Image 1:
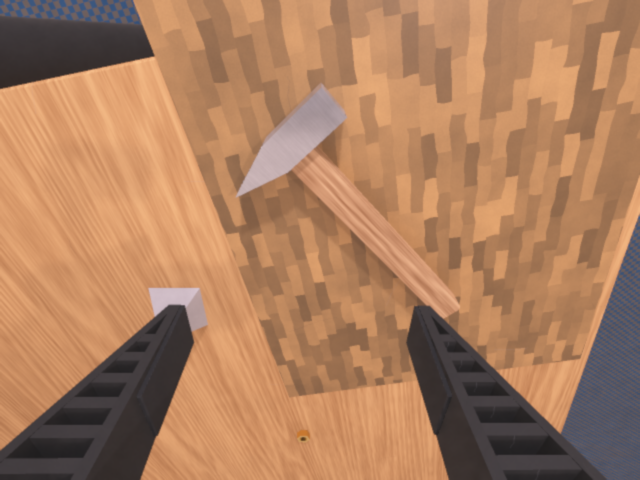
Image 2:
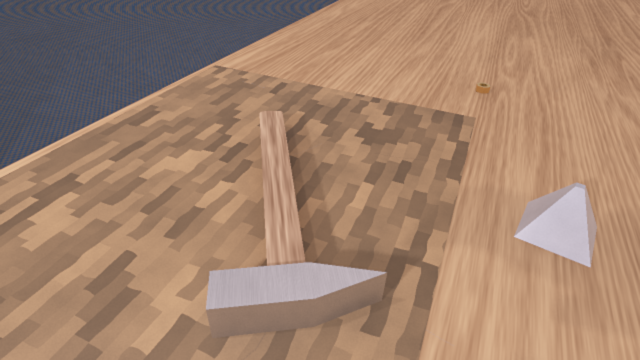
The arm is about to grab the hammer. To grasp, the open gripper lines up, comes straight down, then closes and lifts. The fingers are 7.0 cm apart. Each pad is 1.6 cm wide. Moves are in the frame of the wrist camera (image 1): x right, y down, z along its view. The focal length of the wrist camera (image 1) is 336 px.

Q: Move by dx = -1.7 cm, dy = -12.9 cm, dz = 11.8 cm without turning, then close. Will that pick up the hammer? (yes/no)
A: no

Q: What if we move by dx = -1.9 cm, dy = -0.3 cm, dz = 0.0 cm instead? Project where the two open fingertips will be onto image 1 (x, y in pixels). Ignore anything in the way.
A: (131, 315) and (351, 316)

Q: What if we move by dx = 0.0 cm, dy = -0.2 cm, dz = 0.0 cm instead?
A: (190, 316) and (409, 316)

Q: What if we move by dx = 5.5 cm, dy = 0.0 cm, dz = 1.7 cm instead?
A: (358, 312) and (545, 312)

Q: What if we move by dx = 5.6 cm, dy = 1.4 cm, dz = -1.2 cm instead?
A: (371, 382) and (613, 382)

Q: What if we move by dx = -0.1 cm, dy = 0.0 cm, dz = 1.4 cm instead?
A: (203, 314) and (397, 314)

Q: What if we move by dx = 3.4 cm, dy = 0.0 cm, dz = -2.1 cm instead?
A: (292, 344) and (562, 344)

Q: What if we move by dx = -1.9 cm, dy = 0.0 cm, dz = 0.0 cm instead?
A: (130, 323) and (351, 324)

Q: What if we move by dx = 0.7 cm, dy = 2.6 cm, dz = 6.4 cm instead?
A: (253, 344) and (390, 344)
